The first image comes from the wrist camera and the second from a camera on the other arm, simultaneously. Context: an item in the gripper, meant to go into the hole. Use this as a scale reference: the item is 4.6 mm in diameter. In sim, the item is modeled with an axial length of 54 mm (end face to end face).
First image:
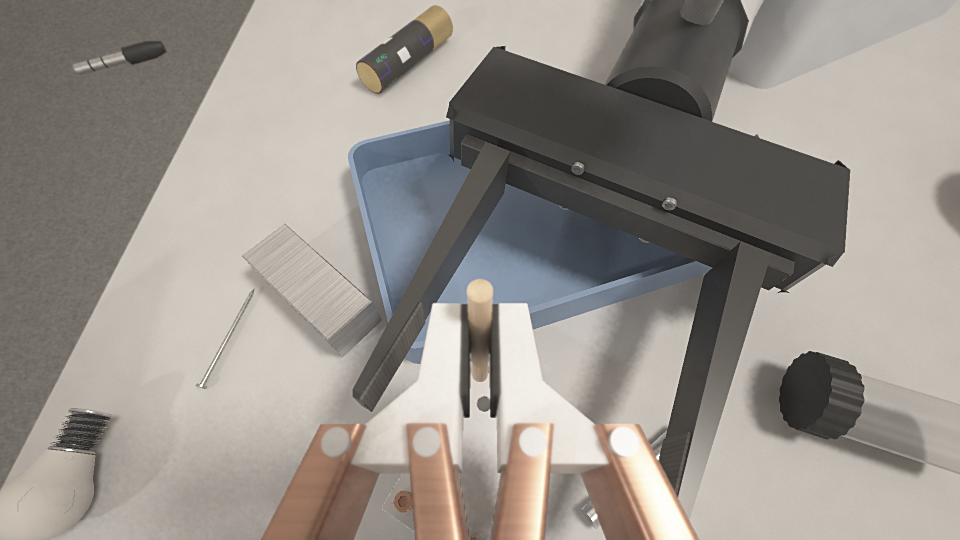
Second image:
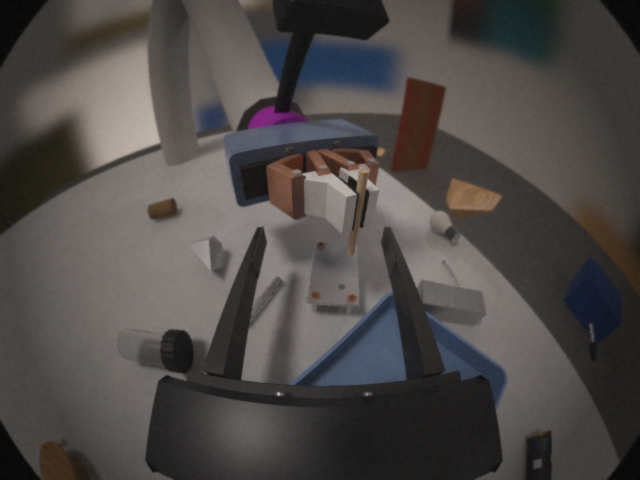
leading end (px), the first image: [480, 374]
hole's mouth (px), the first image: [484, 403]
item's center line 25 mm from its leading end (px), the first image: [480, 345]
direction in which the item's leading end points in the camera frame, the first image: [0.00, 0.49, 0.87]
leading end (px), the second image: [350, 252]
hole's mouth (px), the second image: [341, 286]
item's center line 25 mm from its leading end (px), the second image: [356, 220]
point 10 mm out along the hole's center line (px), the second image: [343, 278]
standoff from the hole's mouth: 35.0 mm
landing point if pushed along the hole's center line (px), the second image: [344, 286]
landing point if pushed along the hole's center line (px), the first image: [480, 400]
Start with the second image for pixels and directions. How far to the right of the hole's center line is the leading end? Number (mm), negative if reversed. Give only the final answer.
+1.8
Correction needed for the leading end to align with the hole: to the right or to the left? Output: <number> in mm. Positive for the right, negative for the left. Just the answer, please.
-1.8
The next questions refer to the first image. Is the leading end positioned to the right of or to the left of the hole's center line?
left
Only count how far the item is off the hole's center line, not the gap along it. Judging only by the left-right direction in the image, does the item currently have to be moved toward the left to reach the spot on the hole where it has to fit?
No
